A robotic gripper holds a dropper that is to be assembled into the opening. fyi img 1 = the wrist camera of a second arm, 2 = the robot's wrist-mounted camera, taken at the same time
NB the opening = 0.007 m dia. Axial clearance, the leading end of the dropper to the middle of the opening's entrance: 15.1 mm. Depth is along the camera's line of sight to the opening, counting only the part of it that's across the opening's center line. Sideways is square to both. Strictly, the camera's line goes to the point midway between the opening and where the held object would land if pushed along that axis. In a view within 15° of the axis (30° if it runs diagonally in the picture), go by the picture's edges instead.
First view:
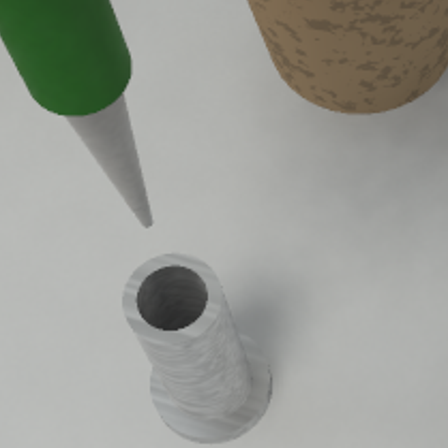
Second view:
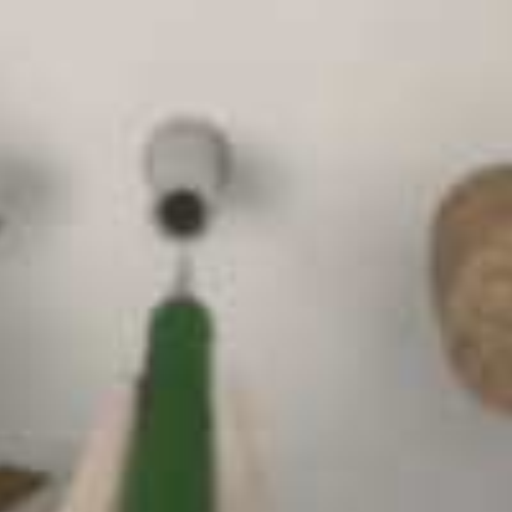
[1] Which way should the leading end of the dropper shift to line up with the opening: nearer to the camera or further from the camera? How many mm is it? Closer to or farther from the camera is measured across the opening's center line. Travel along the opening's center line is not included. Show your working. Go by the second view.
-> The second view: leading end at [184, 255], opening at [183, 213]
The first view: leading end at [147, 222], opening at [172, 298]
Let g be the gap along the axis, d the offset away from the second view's camera, and s the offset to the right in the second view
s ≈ 0.5 mm
In the second view it looks 5.5 mm out along the axis: 0.33 g + 0.94 d = 5.5
In the first view it looks 6.9 mm out along the axis: 0.45 g - 0.49 d + 0.75 s = 6.9
Solving: g = 15.1 mm, d = 0.6 mm
Answer: Nearer, 0.6 mm
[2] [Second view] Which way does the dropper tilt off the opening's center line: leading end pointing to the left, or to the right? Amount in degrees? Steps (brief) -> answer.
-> Leading end at [184, 255]
50 mm back along its center line: [174, 430]
If it were straight, that would be at [175, 432]
The difference has a component of 0.3 px to the left
At about 10.16 px/mm, that's 0.3 / 10.16 = 0.0 mm
Its rear end leans asin(0.0 / 50) = 0° that way
Answer: 0°
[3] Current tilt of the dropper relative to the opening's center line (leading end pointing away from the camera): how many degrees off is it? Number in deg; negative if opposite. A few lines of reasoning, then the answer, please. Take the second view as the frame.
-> If it were straight, the dropper would be seen about 21° from end-on
It's seen about 20° from end-on
Its rear end leans 21 - 20 = 1° nearer to the camera, so its leading end points further from the camera
Answer: +1
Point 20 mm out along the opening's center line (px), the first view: [127, 200]
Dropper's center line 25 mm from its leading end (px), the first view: [72, 55]
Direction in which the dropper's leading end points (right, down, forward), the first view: [0.02, 0.34, 0.94]
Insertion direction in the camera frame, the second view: [-0.03, -0.15, 0.99]
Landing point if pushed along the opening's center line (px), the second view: [187, 217]
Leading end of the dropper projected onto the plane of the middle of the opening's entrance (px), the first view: [178, 293]
